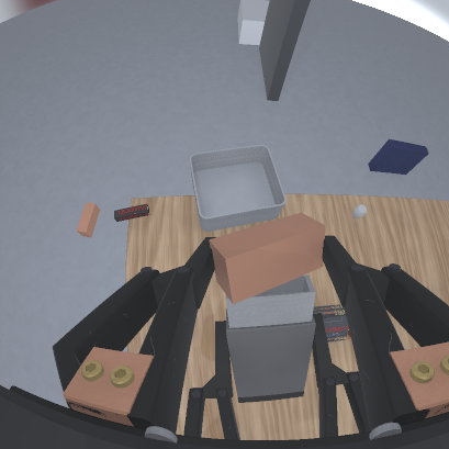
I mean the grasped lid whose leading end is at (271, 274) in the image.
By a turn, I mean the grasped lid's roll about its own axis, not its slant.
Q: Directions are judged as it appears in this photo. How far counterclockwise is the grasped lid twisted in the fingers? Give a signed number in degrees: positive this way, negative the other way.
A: 31
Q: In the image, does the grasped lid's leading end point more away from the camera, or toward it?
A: Away
